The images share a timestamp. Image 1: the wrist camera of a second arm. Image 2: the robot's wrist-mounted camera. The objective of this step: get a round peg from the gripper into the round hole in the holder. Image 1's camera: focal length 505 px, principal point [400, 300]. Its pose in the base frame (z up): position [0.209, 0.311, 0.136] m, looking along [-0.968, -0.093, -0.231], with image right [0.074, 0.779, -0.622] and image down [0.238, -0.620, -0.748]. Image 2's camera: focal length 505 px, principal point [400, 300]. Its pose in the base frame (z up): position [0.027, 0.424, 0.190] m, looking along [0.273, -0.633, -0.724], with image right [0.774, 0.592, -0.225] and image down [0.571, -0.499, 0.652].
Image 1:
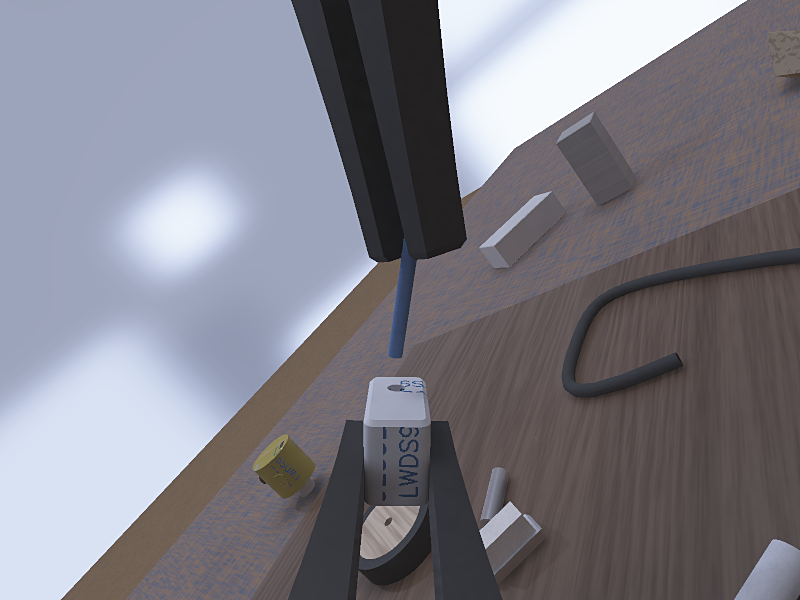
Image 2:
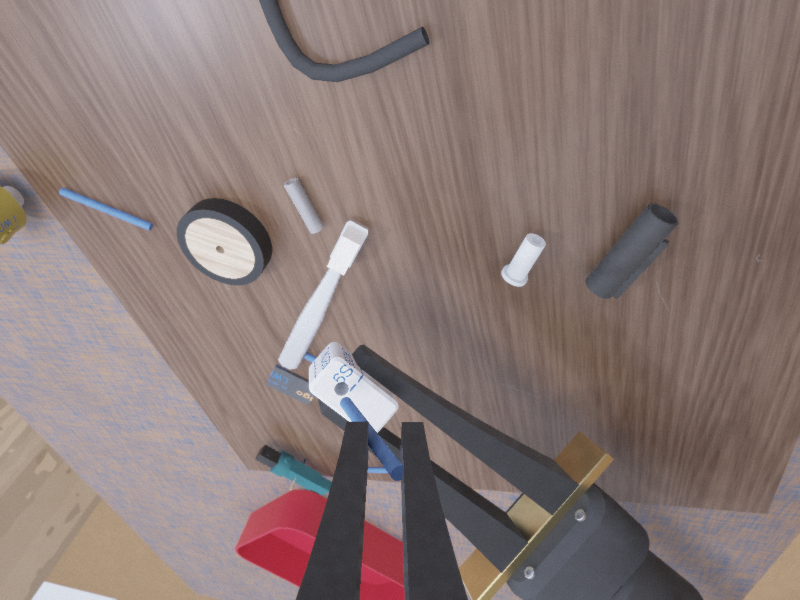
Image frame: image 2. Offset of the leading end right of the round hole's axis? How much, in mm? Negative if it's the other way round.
0.4
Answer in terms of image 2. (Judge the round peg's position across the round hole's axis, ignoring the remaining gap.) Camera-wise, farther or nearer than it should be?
Farther
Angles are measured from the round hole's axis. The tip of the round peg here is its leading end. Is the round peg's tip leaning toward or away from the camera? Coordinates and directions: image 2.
It's leaning toward the camera.
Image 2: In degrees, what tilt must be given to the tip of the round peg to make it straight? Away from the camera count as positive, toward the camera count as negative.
+2.7°
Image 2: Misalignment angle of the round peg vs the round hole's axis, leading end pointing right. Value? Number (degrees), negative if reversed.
-11.1
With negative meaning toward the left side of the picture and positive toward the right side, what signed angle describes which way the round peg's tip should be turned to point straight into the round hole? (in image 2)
+11.1°
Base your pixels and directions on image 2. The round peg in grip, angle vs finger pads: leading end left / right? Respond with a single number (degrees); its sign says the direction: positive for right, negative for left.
-20.3
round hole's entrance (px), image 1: [396, 387]
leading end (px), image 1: [395, 355]
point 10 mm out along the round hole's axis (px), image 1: [397, 353]
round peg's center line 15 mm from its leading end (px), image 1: [402, 304]
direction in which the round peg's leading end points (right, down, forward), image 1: [-0.13, 0.92, 0.36]
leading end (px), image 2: [345, 402]
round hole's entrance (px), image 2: [341, 389]
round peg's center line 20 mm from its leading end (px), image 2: [363, 426]
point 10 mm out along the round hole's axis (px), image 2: [343, 399]
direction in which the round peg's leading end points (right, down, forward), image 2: [-0.37, -0.18, 0.91]
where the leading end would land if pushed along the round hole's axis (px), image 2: [343, 392]
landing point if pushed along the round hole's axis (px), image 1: [394, 389]
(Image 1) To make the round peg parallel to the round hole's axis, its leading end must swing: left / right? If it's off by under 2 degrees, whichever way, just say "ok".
right
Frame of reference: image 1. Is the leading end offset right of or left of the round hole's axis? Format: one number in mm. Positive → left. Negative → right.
0.5
